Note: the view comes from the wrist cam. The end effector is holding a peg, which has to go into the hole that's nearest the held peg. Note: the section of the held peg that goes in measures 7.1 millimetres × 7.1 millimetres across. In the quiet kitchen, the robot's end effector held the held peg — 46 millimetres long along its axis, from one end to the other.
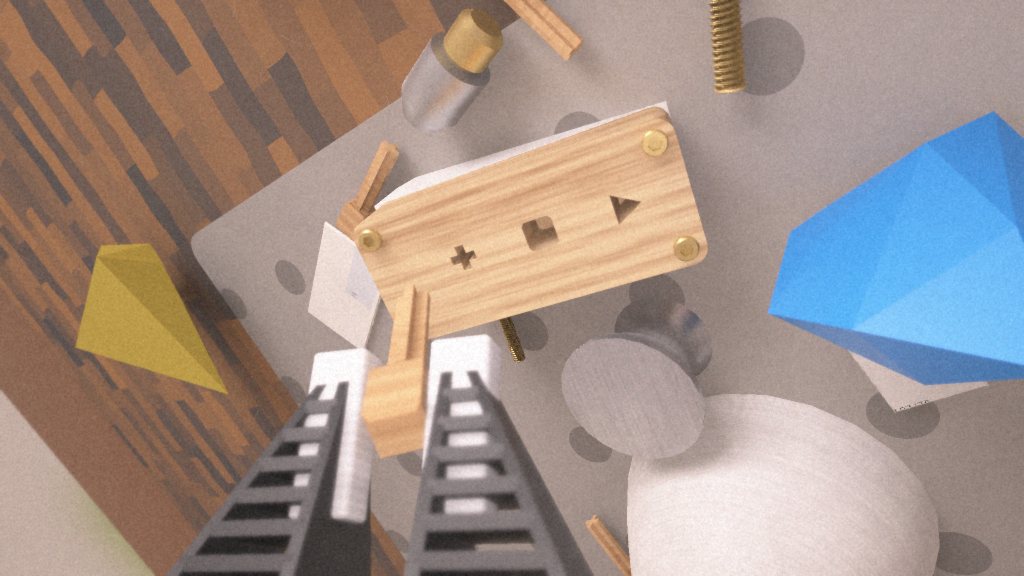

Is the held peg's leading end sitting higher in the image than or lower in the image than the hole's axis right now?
higher
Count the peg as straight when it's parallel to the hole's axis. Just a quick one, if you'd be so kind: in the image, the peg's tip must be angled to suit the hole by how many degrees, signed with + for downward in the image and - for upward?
+4°
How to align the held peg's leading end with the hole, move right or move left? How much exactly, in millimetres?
right, 1.4 mm
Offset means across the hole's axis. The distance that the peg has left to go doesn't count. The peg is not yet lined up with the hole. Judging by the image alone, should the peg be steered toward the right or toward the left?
Toward the right
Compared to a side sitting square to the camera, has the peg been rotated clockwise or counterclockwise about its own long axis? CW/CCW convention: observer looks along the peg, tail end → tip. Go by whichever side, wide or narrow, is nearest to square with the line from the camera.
counterclockwise
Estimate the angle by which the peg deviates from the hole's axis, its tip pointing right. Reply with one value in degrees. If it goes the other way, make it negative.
-14
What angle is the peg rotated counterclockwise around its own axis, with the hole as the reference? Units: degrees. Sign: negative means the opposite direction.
-9
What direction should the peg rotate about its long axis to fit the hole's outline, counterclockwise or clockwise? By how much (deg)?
counterclockwise, 9°
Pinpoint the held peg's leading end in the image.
[414, 297]
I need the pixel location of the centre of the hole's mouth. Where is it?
[463, 258]
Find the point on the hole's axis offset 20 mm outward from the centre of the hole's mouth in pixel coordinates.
[445, 285]
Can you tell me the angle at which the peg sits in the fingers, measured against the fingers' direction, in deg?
34°
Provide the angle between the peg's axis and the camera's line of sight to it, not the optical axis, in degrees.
29°
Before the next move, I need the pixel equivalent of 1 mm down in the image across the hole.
3.2
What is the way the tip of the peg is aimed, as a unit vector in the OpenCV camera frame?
[-0.09, -0.49, 0.87]
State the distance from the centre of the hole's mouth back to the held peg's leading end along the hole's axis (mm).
41.2 mm
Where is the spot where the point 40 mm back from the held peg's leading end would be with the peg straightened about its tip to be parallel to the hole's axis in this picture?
[342, 395]
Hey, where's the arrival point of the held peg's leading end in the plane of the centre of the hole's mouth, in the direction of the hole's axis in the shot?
[458, 237]
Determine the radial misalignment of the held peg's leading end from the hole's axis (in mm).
6.4 mm
